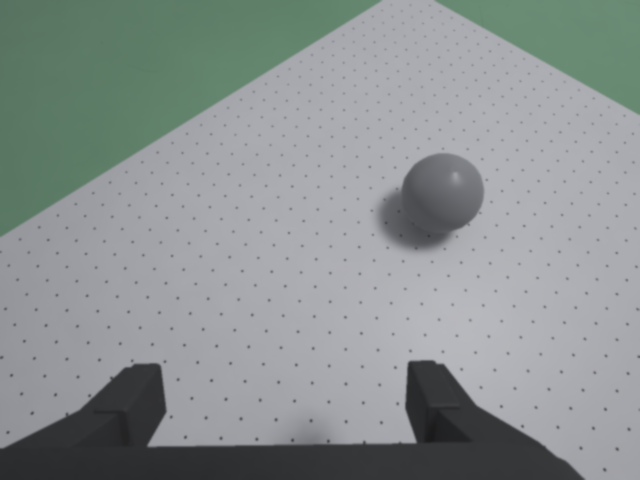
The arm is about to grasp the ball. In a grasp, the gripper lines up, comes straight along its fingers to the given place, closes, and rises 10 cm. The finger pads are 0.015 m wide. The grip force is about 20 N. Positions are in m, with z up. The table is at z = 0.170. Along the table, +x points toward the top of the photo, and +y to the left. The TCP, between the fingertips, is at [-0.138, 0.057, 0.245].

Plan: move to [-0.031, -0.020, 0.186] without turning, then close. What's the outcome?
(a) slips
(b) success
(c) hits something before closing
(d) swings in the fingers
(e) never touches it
b

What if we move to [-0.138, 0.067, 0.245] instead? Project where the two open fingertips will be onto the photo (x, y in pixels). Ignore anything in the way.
[133, 388] and [374, 385]

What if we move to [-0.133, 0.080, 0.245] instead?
[95, 372] and [332, 369]

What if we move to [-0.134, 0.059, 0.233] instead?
[175, 379] and [391, 376]

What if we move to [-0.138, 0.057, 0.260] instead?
[143, 384] and [417, 381]

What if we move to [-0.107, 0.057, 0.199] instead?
[216, 323] and [376, 322]

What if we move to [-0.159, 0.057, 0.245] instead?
[150, 470] and [413, 467]

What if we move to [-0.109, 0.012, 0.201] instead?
[314, 327] and [477, 325]
